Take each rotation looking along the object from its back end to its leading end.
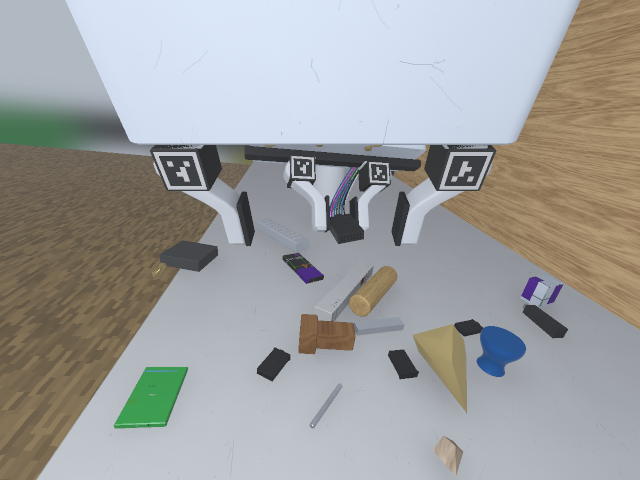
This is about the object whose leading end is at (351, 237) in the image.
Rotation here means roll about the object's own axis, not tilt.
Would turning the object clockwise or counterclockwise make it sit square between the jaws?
counterclockwise
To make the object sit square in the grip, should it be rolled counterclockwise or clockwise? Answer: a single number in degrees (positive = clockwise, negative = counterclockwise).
-12
